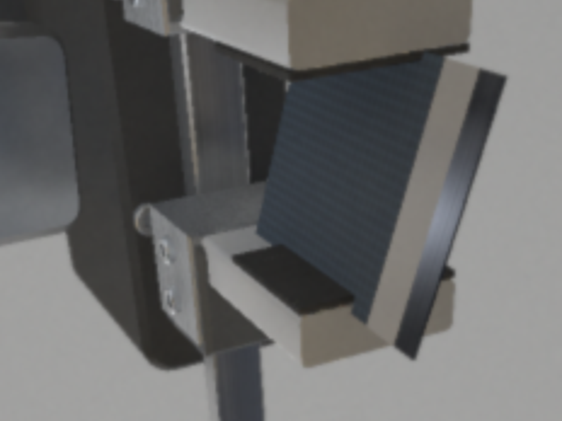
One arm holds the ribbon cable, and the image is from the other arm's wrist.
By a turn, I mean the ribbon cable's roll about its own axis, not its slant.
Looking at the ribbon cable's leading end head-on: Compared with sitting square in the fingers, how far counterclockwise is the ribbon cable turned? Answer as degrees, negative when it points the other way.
-18
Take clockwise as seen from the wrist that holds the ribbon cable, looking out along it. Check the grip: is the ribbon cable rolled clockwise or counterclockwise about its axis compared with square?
counterclockwise
